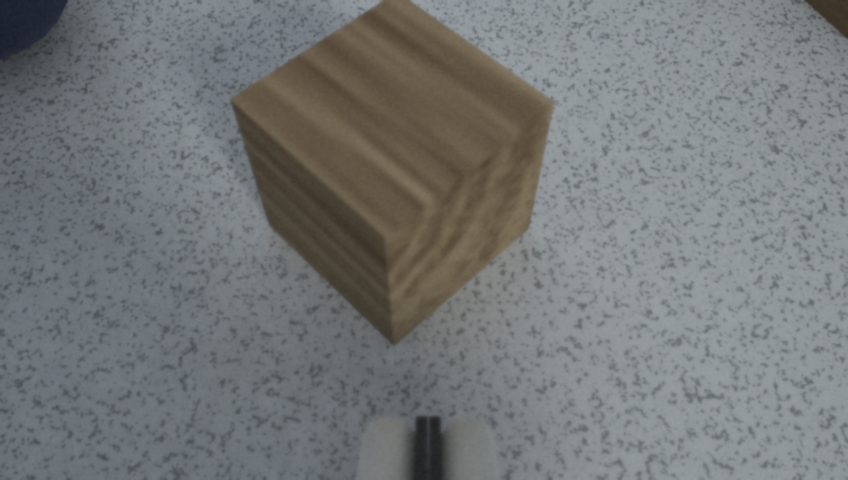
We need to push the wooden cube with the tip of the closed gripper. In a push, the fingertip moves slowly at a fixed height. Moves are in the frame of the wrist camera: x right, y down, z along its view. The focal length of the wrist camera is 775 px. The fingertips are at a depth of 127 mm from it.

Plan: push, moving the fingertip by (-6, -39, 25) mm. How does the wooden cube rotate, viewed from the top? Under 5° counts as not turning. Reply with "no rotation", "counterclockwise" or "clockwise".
clockwise
